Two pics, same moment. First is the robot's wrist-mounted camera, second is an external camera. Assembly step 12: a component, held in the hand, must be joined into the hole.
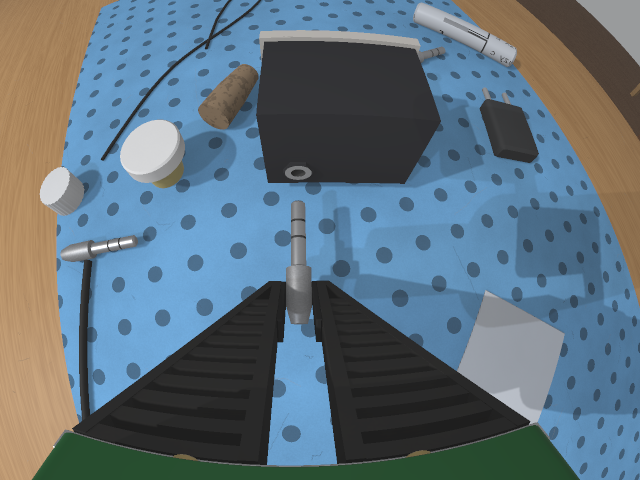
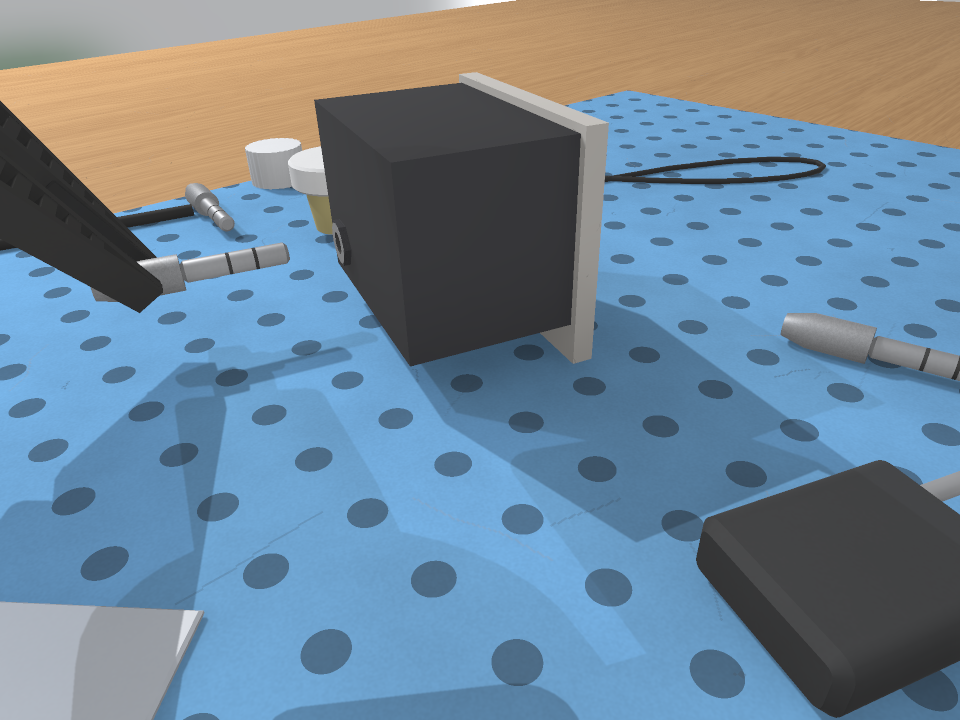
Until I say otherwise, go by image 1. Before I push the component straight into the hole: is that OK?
Yes. It's lined up and straight, so slide it straight in.
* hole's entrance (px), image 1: (298, 173)
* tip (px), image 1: (298, 202)
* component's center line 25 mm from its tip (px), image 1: (298, 256)
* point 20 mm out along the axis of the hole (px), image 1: (298, 212)
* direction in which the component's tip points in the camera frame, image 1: [-0.02, -0.94, 0.34]
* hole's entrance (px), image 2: (338, 243)
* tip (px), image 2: (287, 252)
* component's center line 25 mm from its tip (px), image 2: (200, 268)
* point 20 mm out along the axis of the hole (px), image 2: (271, 255)
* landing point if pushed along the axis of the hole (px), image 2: (338, 242)
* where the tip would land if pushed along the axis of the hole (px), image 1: (297, 173)

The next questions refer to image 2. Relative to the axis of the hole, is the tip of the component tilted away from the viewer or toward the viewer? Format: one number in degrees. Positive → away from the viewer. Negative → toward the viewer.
0
